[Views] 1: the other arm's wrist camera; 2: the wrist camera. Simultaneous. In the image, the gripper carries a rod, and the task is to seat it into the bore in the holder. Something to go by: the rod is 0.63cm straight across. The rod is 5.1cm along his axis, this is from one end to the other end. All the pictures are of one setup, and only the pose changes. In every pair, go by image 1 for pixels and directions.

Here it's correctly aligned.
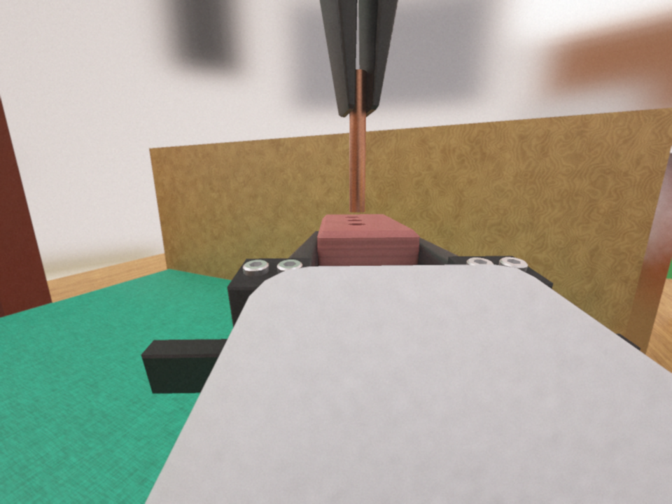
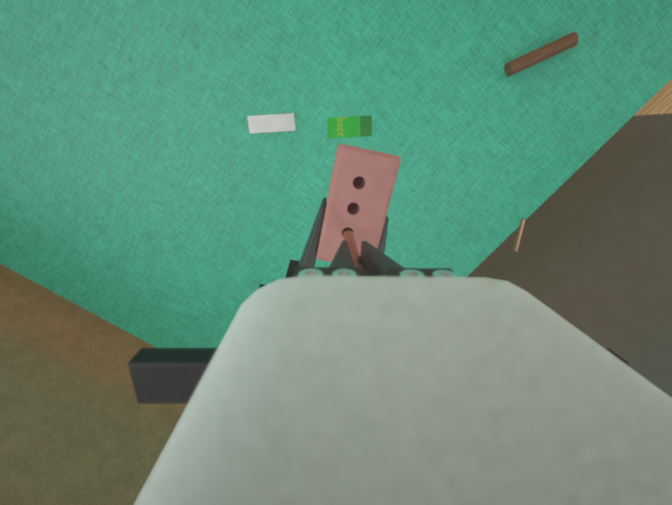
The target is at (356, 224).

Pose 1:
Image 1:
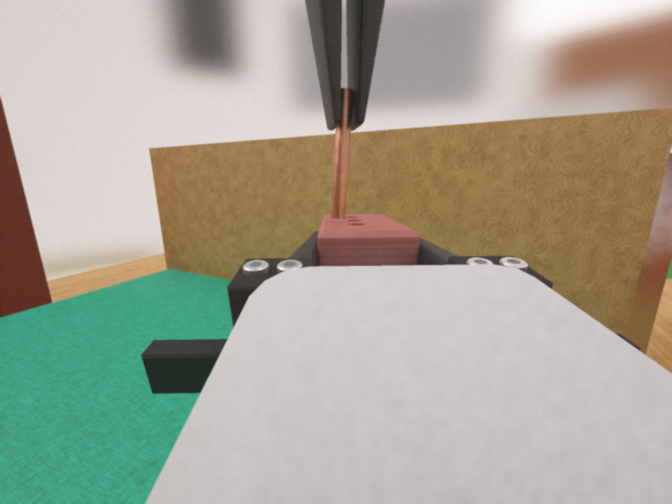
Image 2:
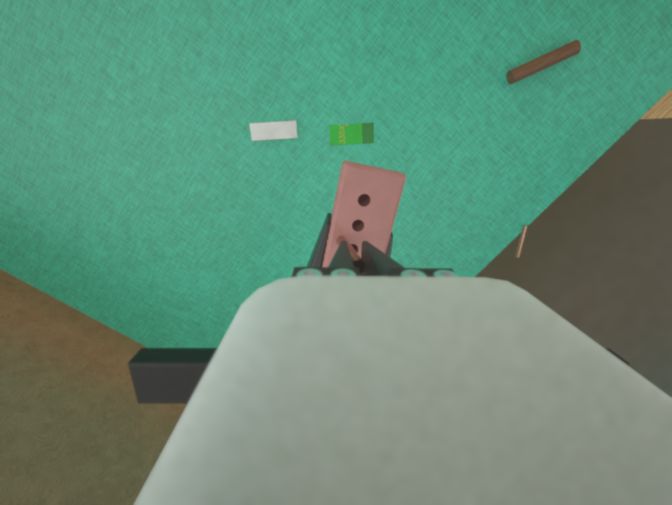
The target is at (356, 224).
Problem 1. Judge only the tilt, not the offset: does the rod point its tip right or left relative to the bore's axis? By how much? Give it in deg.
4° left
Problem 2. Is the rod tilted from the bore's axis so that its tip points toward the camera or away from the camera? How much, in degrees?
6° toward
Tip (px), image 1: (337, 218)
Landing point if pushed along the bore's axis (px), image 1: (337, 223)

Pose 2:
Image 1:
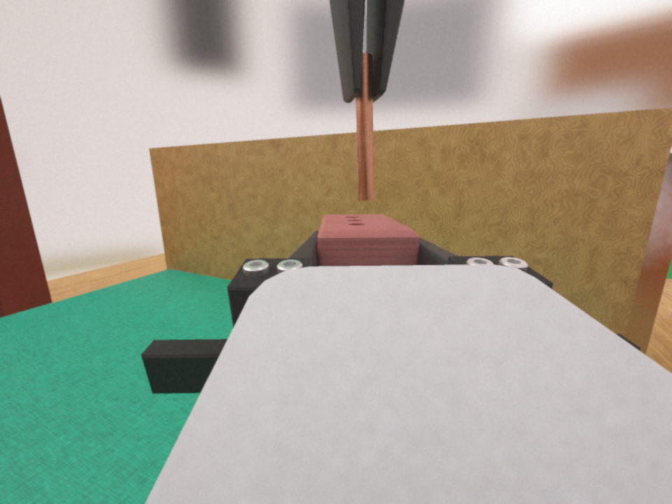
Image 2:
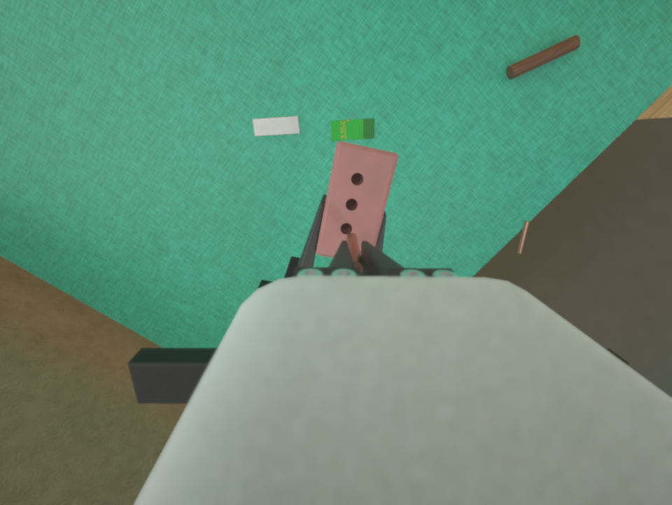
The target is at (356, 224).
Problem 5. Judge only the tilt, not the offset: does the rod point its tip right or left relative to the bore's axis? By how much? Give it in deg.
2° right
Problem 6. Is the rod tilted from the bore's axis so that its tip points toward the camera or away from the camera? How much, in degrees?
1° toward
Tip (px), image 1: (366, 200)
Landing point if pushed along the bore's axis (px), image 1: (365, 224)
